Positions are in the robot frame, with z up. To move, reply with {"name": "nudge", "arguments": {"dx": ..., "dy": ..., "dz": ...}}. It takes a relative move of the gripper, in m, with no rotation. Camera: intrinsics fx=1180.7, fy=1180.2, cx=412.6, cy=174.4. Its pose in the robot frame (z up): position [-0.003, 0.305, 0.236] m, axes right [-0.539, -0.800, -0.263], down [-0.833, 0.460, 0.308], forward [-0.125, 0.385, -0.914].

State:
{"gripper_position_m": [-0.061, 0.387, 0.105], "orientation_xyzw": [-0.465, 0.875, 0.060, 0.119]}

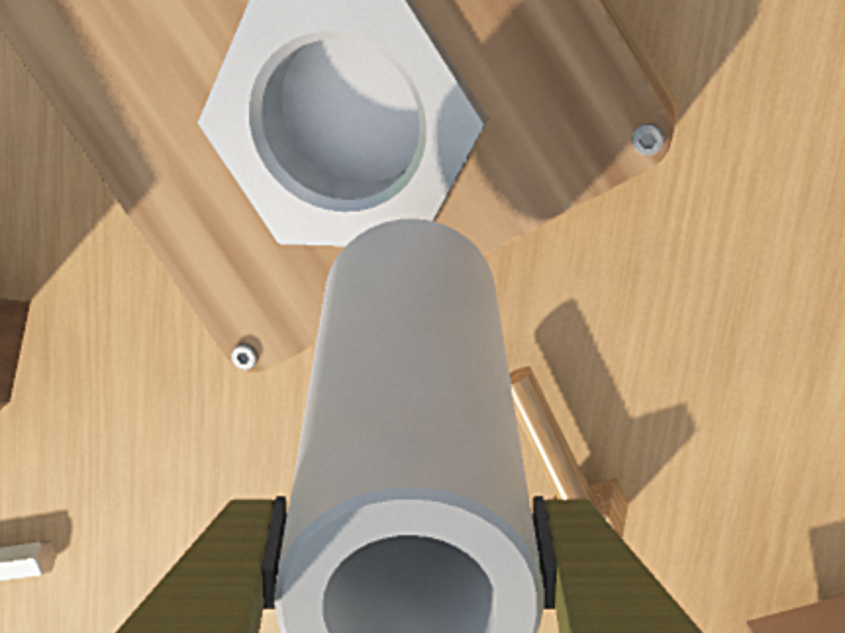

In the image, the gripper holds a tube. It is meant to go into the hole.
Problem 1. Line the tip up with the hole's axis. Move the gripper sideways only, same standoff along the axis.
{"name": "nudge", "arguments": {"dx": 0.035, "dy": 0.000, "dz": 0.000}}
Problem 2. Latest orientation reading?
[-0.465, 0.875, 0.060, 0.119]
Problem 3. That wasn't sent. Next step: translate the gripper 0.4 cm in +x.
{"name": "nudge", "arguments": {"dx": 0.004, "dy": 0.000, "dz": 0.000}}
